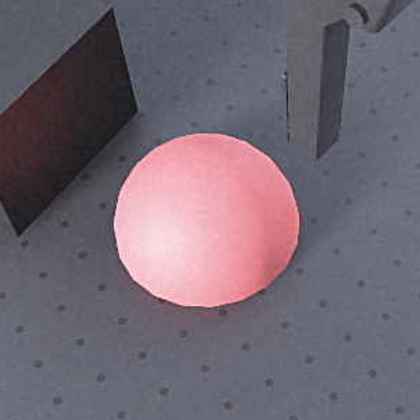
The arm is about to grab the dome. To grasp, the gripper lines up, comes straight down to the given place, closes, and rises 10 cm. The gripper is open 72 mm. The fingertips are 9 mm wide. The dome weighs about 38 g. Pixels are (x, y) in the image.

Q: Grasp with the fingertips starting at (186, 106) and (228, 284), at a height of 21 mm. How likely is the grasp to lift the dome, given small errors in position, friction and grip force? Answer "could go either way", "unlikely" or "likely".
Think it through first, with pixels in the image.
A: Way in: clear.
The fingers overlap it by 10 mm from their tips.
They meet a corner or a slope.
That's too steep for friction to hold.
Answer: unlikely
